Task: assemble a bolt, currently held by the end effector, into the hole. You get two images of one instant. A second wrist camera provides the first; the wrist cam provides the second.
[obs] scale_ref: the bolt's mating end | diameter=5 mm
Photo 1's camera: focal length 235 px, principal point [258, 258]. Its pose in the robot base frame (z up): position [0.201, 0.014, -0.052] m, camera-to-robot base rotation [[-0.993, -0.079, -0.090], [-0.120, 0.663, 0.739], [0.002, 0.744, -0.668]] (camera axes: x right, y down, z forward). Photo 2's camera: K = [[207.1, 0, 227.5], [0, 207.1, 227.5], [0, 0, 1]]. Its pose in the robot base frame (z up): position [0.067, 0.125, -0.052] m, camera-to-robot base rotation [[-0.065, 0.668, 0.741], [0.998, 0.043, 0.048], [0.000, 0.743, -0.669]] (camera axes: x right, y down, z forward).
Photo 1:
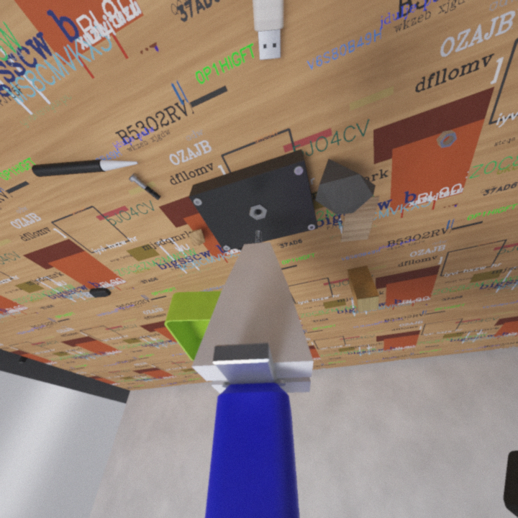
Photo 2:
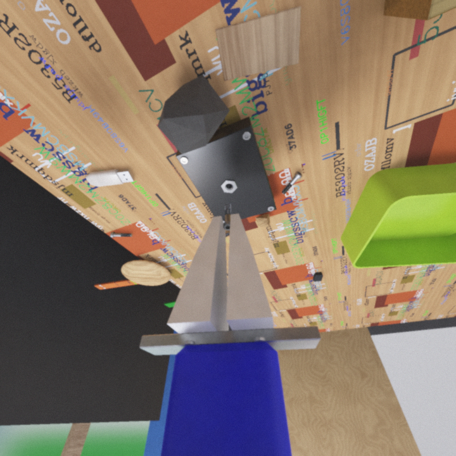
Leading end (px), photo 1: [258, 232]
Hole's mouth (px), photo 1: [258, 212]
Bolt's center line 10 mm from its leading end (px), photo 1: [258, 241]
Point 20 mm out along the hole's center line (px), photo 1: [258, 228]
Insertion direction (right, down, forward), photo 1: [0.00, -0.74, 0.67]
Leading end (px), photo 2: [228, 204]
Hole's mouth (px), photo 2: [229, 187]
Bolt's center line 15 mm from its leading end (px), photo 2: [228, 217]
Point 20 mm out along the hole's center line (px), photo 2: [229, 200]
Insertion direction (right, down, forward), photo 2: [0.00, -0.74, 0.67]
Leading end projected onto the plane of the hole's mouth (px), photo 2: [228, 186]
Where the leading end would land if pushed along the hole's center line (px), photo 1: [258, 211]
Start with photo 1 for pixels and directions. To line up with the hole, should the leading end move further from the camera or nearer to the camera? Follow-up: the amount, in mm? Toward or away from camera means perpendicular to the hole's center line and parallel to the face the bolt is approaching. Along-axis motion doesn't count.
1.0 mm further
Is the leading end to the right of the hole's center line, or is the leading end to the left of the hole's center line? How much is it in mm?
0.3 mm right
